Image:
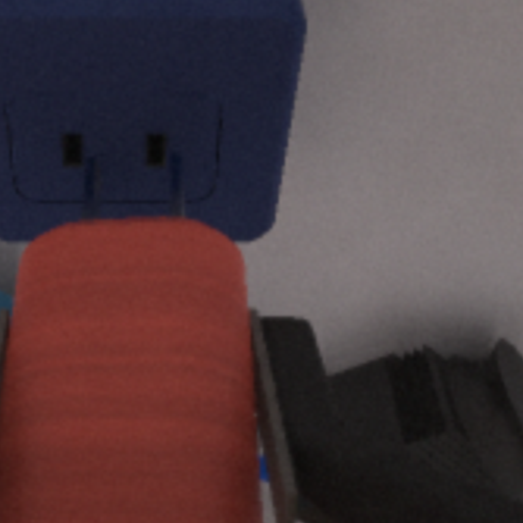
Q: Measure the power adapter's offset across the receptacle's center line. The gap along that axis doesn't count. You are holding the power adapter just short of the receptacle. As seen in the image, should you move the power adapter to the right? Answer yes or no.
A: No
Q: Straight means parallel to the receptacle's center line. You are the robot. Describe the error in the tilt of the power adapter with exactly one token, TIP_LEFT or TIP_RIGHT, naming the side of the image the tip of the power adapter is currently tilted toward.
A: TIP_RIGHT
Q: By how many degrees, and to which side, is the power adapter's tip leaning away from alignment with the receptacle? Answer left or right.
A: 2.1 degrees, right
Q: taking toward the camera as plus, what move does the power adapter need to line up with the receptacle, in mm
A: +3 mm
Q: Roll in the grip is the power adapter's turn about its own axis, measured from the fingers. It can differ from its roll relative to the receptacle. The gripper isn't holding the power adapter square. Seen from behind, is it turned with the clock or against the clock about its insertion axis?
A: It's turned against the clock.
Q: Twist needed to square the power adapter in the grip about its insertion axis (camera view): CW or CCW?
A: CW
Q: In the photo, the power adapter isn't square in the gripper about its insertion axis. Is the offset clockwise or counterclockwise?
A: Counterclockwise
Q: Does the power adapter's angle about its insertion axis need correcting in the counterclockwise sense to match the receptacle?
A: No.
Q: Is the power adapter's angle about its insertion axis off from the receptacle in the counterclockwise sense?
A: Yes.
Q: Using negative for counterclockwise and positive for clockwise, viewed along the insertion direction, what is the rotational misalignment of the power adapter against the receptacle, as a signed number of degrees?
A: -7.6°
